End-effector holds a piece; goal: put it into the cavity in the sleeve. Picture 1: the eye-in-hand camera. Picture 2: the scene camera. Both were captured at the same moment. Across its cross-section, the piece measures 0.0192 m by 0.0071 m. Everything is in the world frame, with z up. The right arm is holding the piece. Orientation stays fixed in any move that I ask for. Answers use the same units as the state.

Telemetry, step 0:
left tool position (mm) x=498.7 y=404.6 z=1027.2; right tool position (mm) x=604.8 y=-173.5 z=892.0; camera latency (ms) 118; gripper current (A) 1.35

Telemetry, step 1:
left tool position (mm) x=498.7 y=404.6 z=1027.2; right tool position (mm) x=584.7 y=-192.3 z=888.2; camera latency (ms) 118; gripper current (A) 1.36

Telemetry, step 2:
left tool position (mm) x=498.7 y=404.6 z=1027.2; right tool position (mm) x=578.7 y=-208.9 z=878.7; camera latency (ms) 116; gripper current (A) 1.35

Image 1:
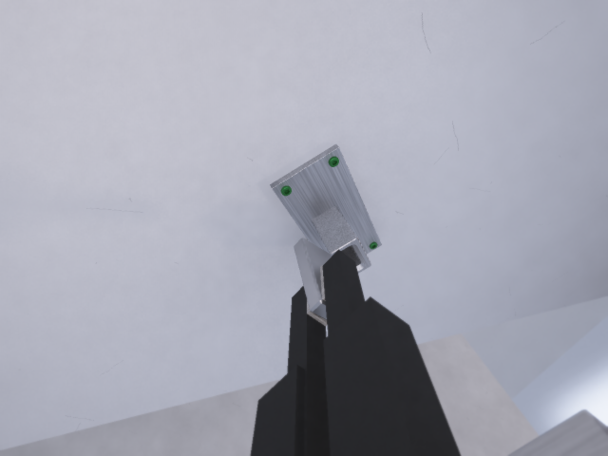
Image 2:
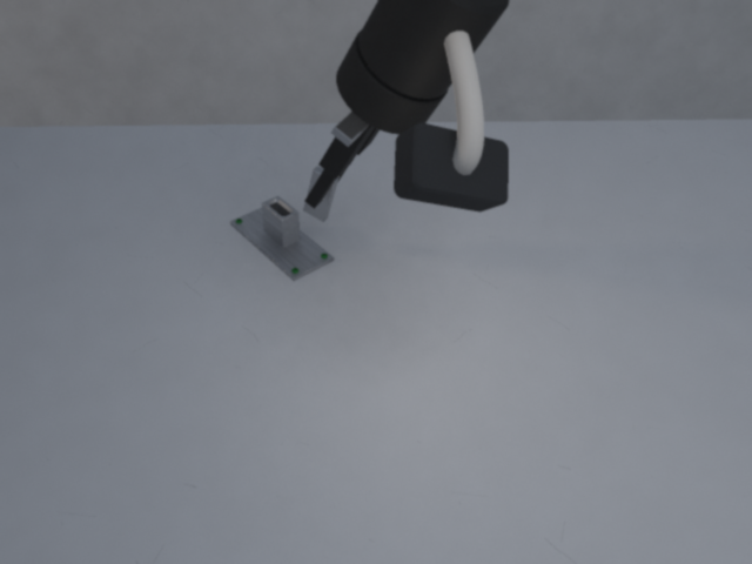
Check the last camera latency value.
116 ms
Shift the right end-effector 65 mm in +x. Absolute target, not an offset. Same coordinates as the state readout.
x=643.7 y=-208.9 z=878.7
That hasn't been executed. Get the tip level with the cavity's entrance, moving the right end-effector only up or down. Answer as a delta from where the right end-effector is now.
x=0.0 y=0.0 z=-2.3
